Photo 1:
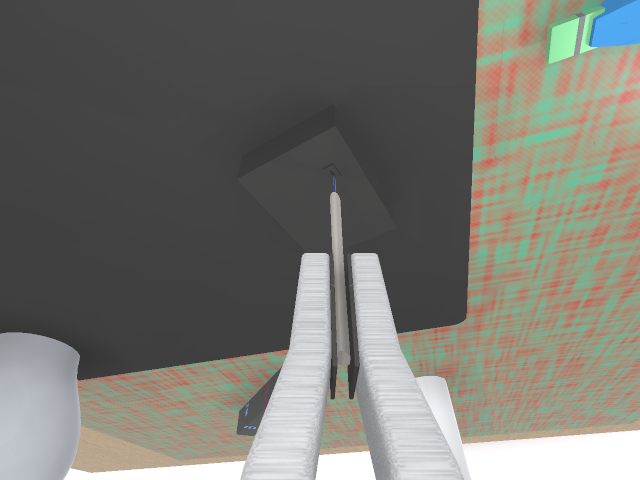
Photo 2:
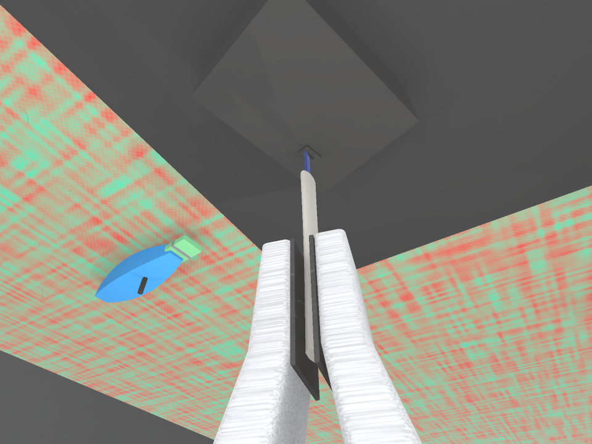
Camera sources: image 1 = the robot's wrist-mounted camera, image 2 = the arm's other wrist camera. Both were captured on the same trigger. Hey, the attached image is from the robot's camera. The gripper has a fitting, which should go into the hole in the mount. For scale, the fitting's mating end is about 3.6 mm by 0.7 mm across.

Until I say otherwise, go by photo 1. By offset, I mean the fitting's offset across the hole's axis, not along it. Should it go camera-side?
Yes.

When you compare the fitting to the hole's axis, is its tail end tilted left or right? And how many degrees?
left, 1°

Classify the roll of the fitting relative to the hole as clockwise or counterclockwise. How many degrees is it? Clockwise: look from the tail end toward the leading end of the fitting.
Hard to tell from this view: somewhere between 24° clockwise and 5° counterclockwise. A closer look or another angle would help.

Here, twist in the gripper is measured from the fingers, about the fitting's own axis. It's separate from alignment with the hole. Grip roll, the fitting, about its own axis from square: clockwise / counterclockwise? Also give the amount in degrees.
Unclear from this view: probably between 9° clockwise and 20° counterclockwise. A closer look or another angle would help.

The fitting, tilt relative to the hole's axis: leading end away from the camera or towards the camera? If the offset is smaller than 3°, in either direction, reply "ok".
ok
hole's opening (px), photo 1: (332, 173)
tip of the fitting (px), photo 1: (334, 178)
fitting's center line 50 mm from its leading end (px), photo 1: (338, 274)
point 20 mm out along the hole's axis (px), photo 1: (334, 206)
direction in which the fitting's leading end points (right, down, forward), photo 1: [0.00, -0.72, 0.69]
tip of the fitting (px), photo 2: (306, 154)
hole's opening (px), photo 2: (309, 155)
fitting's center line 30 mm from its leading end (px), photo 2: (309, 211)
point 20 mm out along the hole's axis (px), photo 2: (310, 190)
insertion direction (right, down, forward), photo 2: [0.02, -0.71, 0.71]
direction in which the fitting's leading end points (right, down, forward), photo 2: [0.00, -0.72, 0.69]
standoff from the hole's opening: 1.1 mm
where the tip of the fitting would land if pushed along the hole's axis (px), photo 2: (306, 152)
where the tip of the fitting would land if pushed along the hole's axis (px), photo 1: (334, 177)

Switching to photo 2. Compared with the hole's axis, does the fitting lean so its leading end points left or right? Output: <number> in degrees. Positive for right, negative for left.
-1
